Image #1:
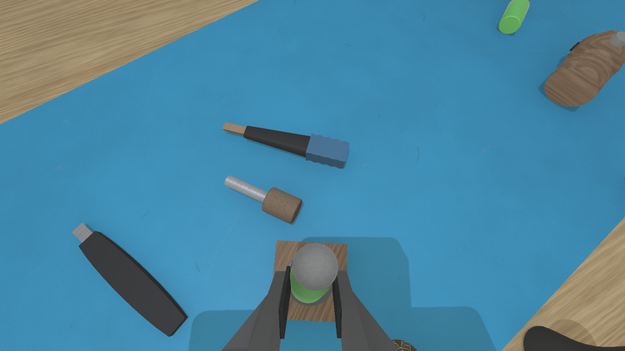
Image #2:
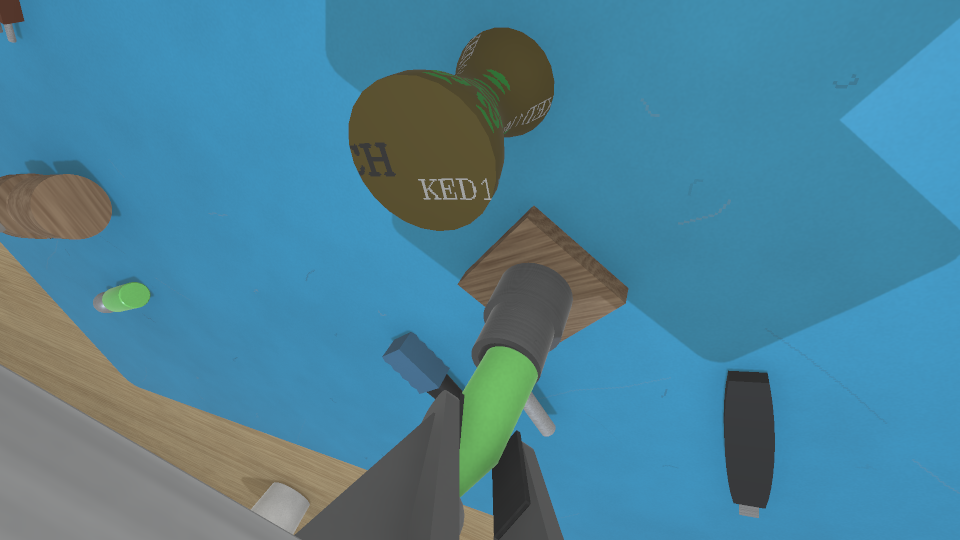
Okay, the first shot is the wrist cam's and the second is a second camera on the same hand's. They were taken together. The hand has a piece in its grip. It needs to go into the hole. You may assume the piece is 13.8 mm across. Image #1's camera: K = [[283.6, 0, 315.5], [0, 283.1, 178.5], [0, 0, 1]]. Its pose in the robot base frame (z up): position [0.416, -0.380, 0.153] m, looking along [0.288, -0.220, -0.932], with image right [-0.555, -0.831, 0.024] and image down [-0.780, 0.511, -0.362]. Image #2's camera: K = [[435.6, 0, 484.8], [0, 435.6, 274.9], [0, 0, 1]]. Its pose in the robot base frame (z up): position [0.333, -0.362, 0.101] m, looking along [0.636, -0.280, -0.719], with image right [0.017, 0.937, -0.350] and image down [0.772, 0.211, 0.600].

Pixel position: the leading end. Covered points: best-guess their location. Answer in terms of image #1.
(308, 283)

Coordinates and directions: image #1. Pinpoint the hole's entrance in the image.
(310, 277)

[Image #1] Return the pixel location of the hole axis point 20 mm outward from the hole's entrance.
(310, 275)

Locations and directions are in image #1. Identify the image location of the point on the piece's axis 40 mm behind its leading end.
(315, 264)

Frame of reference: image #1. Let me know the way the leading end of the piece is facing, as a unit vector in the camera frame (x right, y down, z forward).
[-0.08, 0.46, 0.89]

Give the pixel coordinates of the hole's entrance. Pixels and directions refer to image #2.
(505, 364)

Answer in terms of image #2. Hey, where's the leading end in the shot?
(511, 364)

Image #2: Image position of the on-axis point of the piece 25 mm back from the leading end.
(463, 456)

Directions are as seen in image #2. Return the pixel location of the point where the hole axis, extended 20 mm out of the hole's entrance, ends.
(475, 433)

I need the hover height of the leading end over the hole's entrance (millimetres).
0.9 mm

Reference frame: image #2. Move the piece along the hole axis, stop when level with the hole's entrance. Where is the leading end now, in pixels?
(513, 362)

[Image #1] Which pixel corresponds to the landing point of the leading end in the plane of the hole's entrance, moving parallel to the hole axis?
(308, 283)

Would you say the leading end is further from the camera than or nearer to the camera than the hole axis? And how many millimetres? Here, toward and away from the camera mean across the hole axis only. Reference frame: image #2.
Nearer, 2.0 mm

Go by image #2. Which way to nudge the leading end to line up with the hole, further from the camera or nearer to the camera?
Further

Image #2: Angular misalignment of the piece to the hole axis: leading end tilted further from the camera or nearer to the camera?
Nearer

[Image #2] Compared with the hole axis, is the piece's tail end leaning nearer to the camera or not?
No

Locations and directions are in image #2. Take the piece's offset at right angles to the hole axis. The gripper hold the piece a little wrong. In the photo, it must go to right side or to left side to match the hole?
Left side

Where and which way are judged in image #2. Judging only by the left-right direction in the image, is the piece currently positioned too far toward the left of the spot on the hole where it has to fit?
No

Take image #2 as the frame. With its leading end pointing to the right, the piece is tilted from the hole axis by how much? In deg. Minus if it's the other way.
5

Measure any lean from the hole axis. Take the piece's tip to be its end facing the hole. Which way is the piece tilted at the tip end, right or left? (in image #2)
Right

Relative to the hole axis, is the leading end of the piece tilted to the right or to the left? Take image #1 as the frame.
Left
